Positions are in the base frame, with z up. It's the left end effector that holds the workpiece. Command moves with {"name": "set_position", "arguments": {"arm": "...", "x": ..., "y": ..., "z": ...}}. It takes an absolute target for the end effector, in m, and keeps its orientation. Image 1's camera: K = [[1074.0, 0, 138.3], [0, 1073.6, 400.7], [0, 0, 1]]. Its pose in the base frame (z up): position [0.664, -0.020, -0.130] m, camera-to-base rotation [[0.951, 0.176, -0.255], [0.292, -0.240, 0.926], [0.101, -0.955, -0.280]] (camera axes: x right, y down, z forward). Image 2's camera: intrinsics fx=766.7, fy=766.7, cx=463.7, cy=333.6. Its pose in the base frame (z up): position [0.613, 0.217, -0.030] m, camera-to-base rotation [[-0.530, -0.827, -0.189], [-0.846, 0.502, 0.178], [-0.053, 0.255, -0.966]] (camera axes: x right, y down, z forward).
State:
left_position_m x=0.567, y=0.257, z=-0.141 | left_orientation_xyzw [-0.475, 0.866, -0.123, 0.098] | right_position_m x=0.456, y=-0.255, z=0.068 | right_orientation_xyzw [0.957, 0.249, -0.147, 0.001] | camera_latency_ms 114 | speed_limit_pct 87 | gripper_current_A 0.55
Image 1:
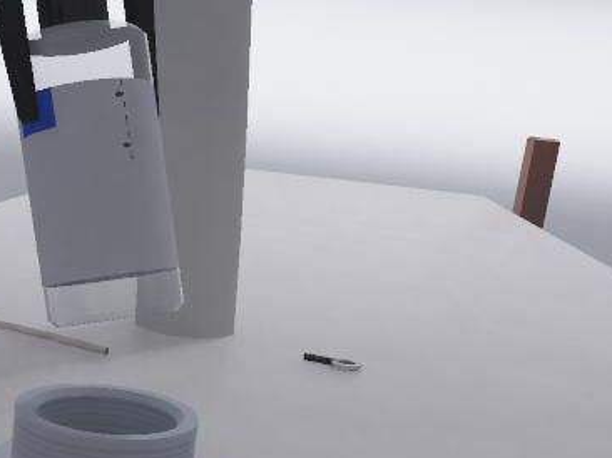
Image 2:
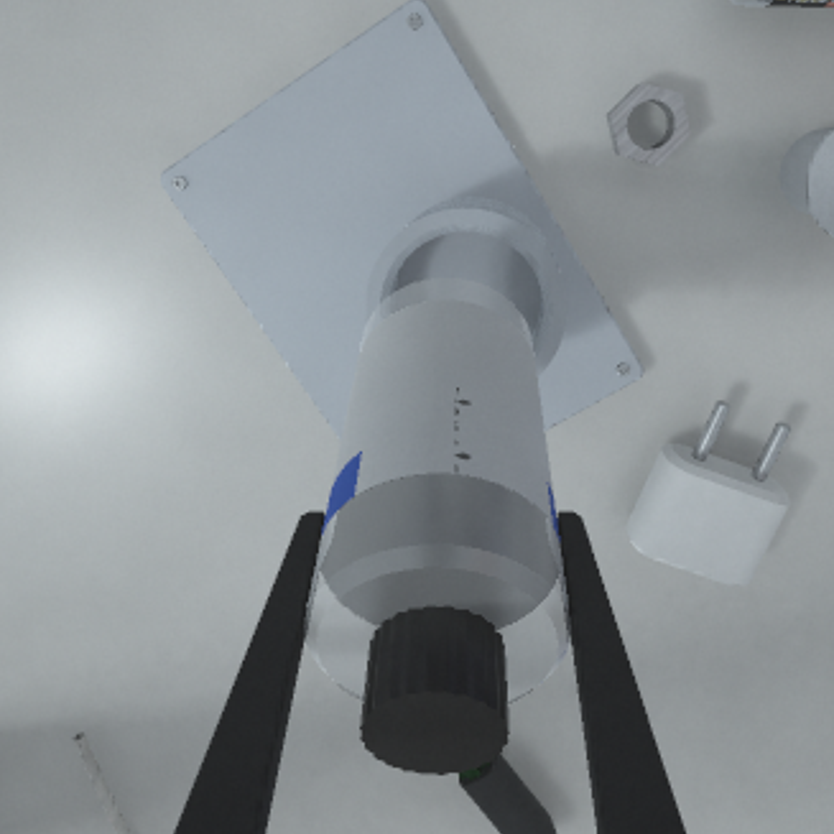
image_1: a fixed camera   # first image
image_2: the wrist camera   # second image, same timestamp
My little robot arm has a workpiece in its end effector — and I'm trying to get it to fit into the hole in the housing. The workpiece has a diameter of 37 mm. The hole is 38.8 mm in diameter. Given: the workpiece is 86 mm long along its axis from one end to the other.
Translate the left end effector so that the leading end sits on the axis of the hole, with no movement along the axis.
{"name": "set_position", "arguments": {"arm": "left", "x": 0.568, "y": 0.253, "z": -0.141}}

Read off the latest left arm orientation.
[-0.475, 0.866, -0.123, 0.098]

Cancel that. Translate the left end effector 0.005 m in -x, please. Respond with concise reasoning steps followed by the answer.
Now at x=0.567, y=0.257, z=-0.141
Move by x=-0.005, y=0.000, z=0.000
x: 0.567 - 0.005 = 0.562
y: 0.257 + 0.000 = 0.257
z: -0.141 + 0.000 = -0.141
Answer: {"name": "set_position", "arguments": {"arm": "left", "x": 0.562, "y": 0.257, "z": -0.141}}
